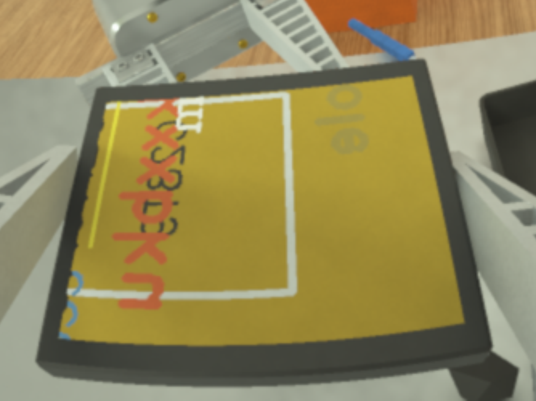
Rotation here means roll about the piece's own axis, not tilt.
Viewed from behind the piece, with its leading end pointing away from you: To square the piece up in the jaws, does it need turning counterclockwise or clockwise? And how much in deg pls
clockwise, 8.5 degrees
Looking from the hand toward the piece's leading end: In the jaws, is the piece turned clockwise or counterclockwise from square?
counterclockwise
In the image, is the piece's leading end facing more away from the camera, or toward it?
away
